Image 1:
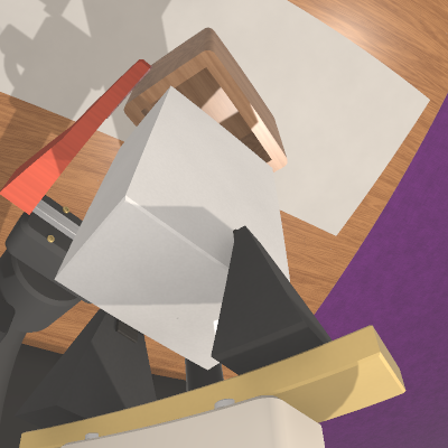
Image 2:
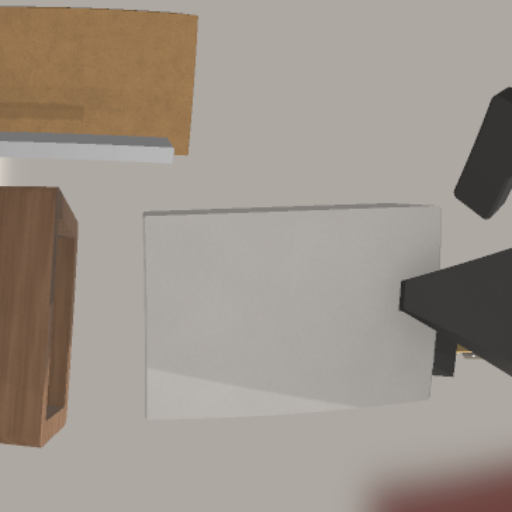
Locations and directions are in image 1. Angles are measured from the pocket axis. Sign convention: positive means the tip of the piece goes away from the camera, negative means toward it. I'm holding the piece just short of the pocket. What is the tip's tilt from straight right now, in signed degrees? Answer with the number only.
2
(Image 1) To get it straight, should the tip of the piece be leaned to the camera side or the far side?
Lean it 2° to the camera side.
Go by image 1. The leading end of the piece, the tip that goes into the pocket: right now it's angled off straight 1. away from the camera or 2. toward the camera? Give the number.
1
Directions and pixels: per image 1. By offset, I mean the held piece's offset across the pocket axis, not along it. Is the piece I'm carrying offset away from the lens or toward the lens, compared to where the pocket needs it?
It's offset toward the lens.
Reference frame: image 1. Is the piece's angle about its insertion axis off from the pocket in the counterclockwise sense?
Yes.
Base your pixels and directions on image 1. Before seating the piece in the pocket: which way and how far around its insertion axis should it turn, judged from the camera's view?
clockwise 15°
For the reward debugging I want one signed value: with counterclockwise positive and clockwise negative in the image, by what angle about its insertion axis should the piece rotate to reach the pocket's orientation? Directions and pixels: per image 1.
-15°
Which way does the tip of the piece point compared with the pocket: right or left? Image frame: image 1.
Right
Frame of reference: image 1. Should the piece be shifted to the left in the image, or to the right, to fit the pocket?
It should be shifted to the right.
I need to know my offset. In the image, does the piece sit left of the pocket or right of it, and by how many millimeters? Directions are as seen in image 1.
Left of it, 4.8 mm
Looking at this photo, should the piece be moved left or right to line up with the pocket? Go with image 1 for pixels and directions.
It should be moved right.
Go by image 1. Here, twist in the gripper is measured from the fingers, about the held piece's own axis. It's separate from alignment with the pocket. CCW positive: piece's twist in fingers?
+15°
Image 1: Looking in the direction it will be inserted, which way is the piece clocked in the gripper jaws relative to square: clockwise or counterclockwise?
Counterclockwise
